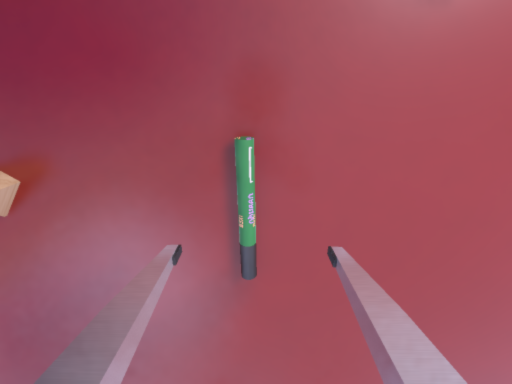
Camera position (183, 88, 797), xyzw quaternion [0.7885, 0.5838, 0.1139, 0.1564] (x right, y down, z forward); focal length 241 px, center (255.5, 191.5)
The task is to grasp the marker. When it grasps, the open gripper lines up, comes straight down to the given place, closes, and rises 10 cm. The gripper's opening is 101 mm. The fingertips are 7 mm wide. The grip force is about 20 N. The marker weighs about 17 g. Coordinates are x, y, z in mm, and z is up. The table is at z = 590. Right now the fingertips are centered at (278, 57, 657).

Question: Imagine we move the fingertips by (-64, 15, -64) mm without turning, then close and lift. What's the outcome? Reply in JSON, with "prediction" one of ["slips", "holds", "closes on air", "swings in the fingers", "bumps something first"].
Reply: {"prediction": "holds"}
